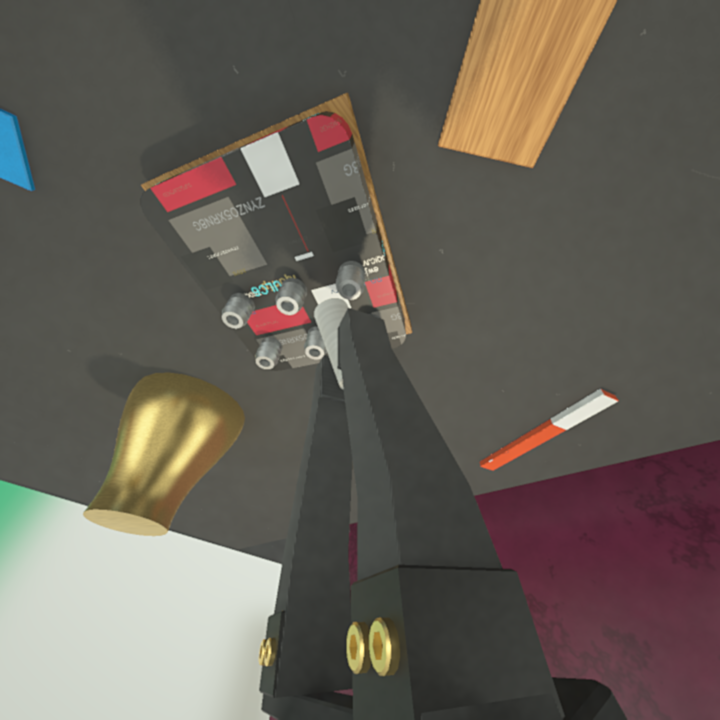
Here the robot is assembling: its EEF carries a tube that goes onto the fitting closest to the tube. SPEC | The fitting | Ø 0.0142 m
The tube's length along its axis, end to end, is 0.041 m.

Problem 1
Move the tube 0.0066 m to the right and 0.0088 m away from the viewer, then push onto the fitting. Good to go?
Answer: Not yet. That move goes the wrong way. Swing the tube's tail end 25 deg to the left and 6 deg toward the viewer, pivoting on its leading end. Shift the tube 0.0066 m to the right and 0.0088 m toward the viewer. Then slide it straight on.

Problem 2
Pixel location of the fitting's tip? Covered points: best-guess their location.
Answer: (349, 290)

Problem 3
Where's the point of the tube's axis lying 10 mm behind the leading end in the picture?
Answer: (337, 325)

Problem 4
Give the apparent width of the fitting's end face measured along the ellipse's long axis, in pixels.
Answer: 23 px

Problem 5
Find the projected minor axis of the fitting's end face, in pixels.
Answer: 20 px

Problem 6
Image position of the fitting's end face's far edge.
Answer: (347, 299)

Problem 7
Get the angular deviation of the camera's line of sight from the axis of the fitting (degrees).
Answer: 32 deg

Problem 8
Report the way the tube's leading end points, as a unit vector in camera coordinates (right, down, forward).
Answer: [-0.33, -0.78, 0.53]

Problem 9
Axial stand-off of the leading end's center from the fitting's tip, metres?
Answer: 0.0074 m

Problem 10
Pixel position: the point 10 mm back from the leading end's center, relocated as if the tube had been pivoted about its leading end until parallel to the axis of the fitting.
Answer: (328, 323)

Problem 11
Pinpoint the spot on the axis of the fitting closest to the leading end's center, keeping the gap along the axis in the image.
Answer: (347, 298)

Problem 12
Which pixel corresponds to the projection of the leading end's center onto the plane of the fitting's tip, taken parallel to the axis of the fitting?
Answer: (333, 302)
